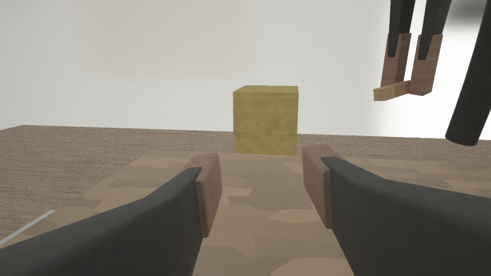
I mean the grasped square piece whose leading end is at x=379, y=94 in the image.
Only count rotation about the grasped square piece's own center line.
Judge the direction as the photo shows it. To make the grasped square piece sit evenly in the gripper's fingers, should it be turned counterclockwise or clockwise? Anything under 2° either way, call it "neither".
Clockwise
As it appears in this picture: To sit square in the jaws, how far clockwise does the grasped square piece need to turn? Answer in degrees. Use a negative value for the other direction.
12
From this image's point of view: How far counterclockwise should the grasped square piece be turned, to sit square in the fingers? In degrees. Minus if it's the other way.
-12
